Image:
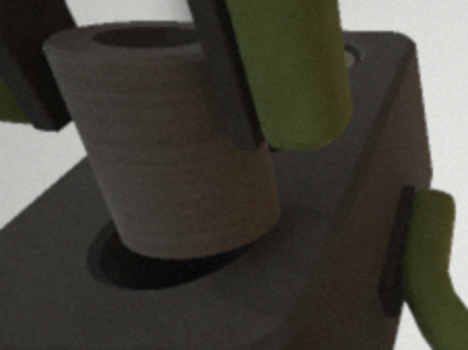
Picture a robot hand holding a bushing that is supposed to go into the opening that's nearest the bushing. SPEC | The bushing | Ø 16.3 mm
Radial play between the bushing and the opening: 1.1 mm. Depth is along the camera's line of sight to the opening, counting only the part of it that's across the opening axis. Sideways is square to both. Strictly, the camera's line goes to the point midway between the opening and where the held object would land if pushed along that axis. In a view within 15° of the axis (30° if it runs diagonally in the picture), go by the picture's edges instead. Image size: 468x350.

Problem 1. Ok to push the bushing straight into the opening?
No. Swing the bushing's back end 10° to the left and 4° nearer to the camera, pivoting on its leading end. Shift the bushing 2.7 mm to the left and 3.8 mm further from the camera. Then guide it straight in.
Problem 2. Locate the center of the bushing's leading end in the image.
(205, 218)
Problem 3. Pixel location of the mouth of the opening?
(183, 229)
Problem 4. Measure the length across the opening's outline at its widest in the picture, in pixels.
175
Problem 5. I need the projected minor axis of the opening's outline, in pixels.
87
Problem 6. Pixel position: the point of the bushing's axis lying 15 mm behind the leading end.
(169, 95)
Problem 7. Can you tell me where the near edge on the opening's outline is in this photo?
(206, 270)
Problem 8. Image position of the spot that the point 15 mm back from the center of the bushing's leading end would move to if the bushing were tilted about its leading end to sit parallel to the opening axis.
(142, 105)
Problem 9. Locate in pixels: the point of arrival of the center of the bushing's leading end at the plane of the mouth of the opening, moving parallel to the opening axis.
(215, 235)
